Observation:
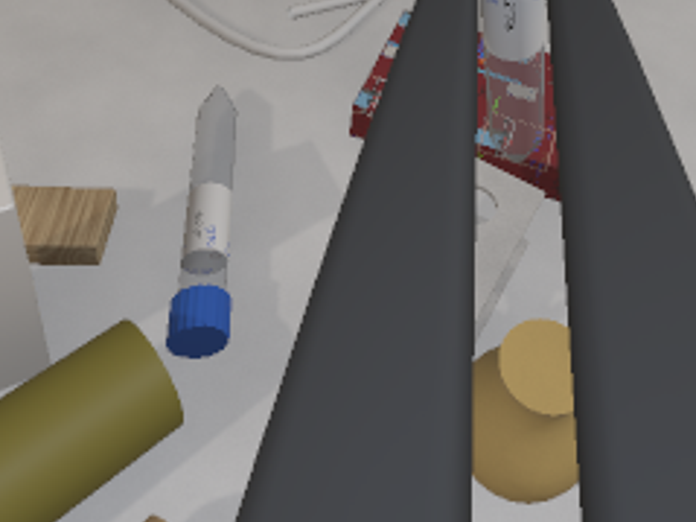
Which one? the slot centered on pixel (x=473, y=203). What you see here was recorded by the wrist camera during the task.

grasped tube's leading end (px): (516, 157)
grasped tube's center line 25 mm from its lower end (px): (515, 101)
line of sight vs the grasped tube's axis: 31.6°
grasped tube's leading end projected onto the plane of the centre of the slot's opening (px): (492, 239)
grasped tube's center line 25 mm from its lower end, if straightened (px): (537, 88)
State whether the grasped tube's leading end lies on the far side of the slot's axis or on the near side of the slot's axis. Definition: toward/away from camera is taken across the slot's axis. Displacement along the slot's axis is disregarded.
near side
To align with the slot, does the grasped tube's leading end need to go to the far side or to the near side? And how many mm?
9.9 mm to the far side
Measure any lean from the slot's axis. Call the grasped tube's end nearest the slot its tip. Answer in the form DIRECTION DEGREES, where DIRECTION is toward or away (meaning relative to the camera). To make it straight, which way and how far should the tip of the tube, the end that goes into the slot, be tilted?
toward 12.5
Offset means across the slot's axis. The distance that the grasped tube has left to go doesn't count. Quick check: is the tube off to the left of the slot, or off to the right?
It's off to the right.
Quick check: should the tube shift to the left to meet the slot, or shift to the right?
It should shift to the left.
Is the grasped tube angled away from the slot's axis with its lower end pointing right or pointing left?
right
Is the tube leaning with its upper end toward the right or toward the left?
Its upper end is leaning toward the left.
